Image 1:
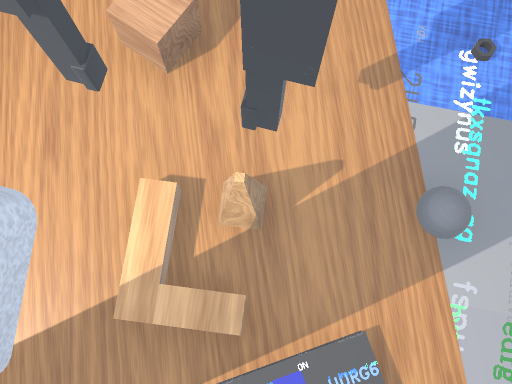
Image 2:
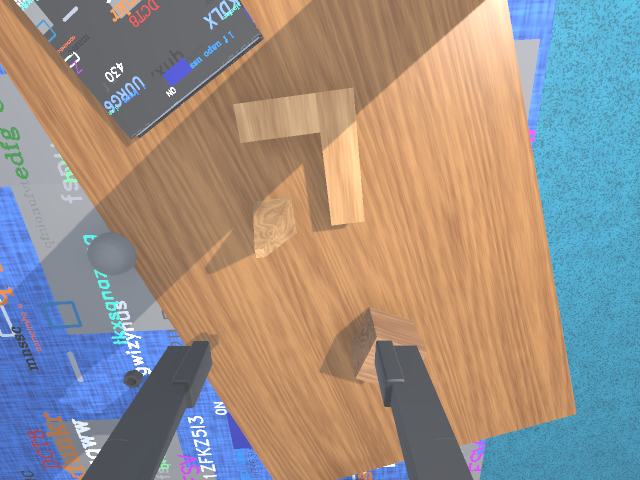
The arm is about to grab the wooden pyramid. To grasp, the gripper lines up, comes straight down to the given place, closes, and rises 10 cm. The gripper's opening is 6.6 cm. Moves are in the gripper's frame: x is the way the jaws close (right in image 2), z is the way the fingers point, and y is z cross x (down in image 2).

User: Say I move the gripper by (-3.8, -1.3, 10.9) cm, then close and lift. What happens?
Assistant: It slips out of the fingers as they lift.
